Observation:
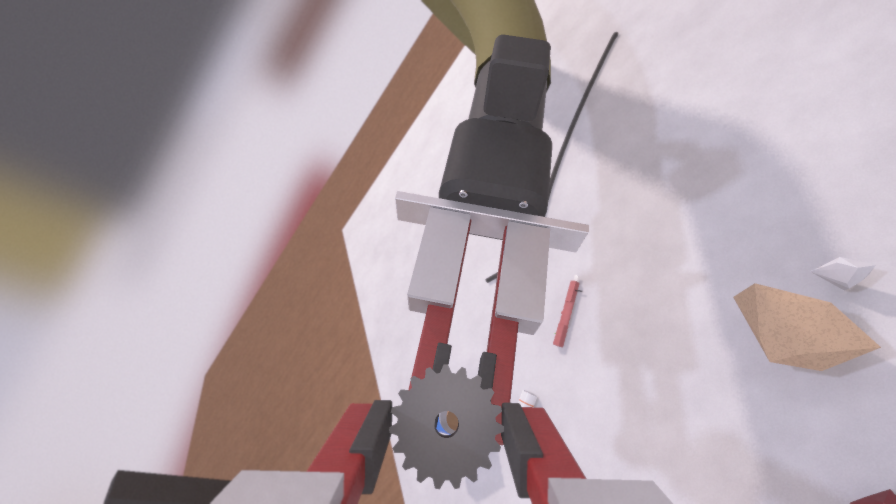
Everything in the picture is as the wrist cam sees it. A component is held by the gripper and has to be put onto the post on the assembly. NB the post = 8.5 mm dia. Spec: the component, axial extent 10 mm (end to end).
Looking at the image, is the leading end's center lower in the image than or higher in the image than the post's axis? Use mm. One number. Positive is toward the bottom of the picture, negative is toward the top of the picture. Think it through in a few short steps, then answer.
Leading end at (446, 422), post at (457, 419)
Gap along the axis ≈ 5.0 mm
Pushed straight on, it lands at (446, 421)
Its miss has a component of 2.3 px toward the bottom of the picture
Scale that way ≈ 2.82 px/mm
Offset = 2.3 / 2.82 = 0.8 mm
So: 0.8
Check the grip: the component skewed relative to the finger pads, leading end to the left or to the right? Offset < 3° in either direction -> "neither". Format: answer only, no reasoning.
neither
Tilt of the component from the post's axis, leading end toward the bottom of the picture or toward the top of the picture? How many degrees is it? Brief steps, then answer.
Leading end at (446, 422)
10 mm back along its center line: (446, 424)
If it were straight, that would be at (446, 424)
The difference has a component of 0.0 px toward the top of the picture
At about 3.11 px/mm, that's 0.0 / 3.11 = 0.0 mm
Its rear end leans asin(0.0 / 10) = 0° that way
So: 0°
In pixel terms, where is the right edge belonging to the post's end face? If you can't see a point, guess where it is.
(468, 419)
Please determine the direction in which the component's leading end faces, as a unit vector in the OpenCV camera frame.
[0.01, 0.33, 0.94]
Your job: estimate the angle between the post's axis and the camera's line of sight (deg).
4°
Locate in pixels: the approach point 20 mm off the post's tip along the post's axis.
(458, 422)
